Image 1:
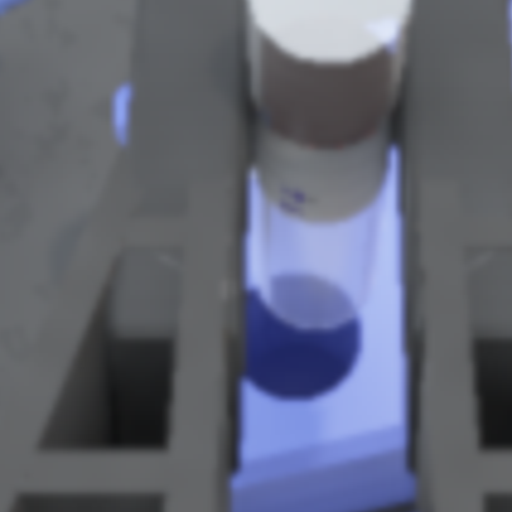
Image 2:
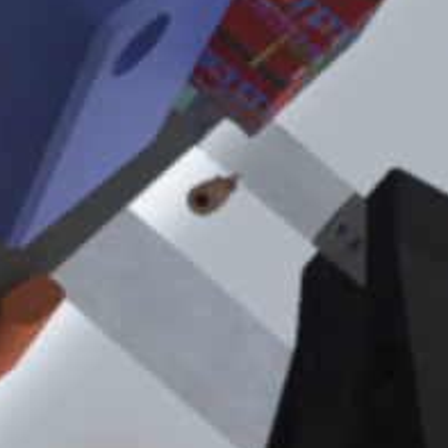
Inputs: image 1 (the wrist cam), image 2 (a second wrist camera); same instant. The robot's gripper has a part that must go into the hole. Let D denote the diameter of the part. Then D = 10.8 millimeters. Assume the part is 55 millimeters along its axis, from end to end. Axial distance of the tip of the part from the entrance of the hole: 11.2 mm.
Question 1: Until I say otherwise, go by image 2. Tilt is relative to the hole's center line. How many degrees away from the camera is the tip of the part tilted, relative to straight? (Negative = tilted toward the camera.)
-4°
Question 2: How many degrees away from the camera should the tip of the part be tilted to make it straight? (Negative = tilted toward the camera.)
4°
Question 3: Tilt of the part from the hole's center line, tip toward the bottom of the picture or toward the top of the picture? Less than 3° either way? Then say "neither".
neither
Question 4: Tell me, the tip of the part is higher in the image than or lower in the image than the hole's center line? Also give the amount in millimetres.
0.8 mm lower
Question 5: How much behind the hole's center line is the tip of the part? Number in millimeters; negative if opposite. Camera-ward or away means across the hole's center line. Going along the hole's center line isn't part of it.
2.0
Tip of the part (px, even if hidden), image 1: (315, 288)
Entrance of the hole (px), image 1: (295, 336)
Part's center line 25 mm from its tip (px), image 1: (320, 174)
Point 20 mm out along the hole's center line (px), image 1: (293, 271)
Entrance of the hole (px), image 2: (141, 45)
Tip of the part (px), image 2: (195, 100)
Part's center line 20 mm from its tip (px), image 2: (295, 185)
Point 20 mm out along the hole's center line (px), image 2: (241, 133)
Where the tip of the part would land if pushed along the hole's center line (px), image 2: (140, 51)
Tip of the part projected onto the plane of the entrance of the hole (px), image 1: (315, 323)
